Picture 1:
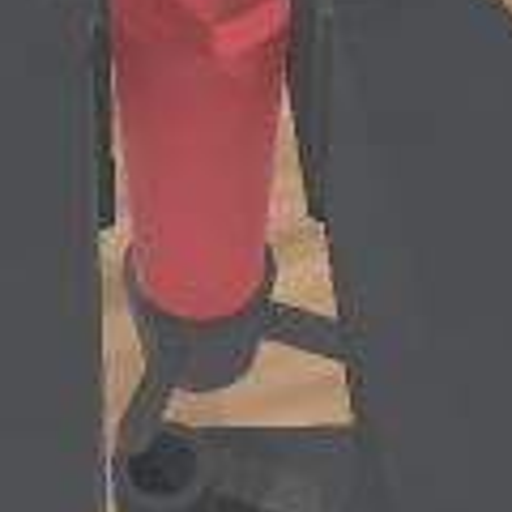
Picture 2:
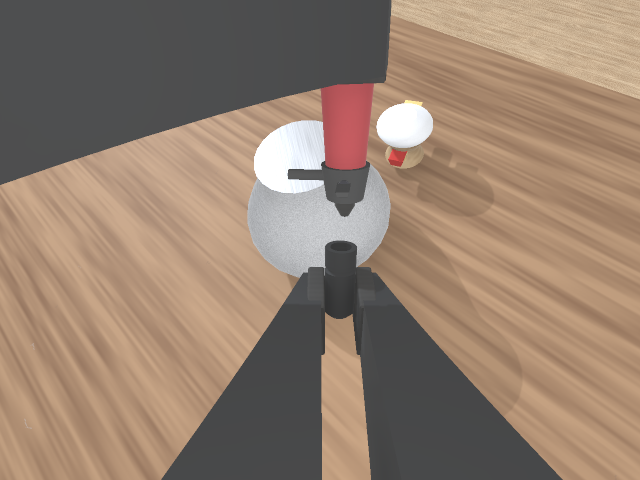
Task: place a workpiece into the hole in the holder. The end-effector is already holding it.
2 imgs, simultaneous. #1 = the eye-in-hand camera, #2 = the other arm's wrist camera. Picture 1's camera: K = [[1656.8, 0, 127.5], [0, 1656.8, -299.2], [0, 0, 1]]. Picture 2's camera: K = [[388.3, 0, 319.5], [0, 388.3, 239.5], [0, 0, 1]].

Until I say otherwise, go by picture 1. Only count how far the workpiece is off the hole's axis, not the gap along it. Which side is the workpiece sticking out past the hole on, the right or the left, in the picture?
right
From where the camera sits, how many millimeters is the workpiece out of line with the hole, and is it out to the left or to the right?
4.0 mm, to the right
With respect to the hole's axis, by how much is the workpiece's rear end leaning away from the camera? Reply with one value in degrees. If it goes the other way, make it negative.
-2
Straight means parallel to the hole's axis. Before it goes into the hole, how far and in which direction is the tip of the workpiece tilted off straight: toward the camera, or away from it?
2° away from the camera
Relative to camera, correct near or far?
Far
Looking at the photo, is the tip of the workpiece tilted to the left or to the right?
To the left.
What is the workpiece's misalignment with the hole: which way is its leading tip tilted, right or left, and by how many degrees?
Left, 3 degrees
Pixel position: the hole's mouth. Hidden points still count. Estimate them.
(162, 464)
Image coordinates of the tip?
(199, 382)
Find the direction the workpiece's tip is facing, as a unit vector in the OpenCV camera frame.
[0.02, 0.87, 0.50]
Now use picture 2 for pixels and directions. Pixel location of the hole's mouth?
(341, 246)
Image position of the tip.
(344, 215)
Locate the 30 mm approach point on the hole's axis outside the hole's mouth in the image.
(344, 146)
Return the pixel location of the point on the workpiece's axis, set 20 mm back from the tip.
(345, 144)
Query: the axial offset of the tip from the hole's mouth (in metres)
0.0116
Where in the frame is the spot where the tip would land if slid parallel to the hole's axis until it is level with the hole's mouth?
(343, 252)
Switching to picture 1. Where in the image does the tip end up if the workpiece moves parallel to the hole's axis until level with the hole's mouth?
(205, 469)
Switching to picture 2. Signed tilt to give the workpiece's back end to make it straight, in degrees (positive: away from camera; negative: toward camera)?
+3°
